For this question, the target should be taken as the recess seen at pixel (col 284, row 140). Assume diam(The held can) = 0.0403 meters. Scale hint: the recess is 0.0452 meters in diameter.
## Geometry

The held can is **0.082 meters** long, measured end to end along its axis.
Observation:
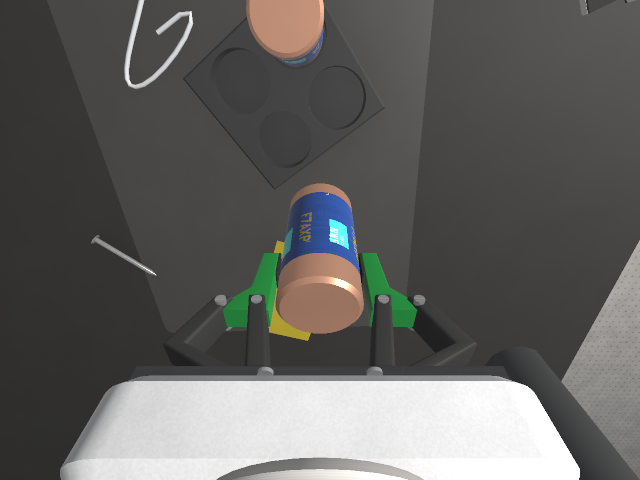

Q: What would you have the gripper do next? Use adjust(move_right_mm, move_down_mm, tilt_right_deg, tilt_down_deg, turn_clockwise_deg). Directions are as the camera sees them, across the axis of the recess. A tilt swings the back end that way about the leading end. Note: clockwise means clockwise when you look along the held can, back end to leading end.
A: adjust(-29.9, -33.1, 0, -13, 0)
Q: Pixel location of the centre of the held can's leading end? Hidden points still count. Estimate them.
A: (320, 209)
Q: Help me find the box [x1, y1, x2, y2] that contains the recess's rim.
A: [256, 110, 311, 168]
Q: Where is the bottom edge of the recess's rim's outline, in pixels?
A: (285, 168)
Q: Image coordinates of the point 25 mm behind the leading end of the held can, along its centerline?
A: (320, 232)
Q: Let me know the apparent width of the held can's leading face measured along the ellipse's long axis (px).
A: 55
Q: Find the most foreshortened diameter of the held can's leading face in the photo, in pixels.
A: 46
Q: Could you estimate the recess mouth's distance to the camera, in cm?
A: 26.4 cm
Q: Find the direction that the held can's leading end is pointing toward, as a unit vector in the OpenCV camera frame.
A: [0.01, -0.63, 0.77]
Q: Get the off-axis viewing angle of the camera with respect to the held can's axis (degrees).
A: 33.5
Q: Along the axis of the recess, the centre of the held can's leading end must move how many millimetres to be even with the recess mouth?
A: Can't tell exactly from nearly end-on: probably 65 to 93 mm. A look from the side would settle it.
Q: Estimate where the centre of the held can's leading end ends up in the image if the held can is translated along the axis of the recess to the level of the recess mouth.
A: (320, 180)
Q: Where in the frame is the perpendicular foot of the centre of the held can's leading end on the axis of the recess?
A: (272, 158)
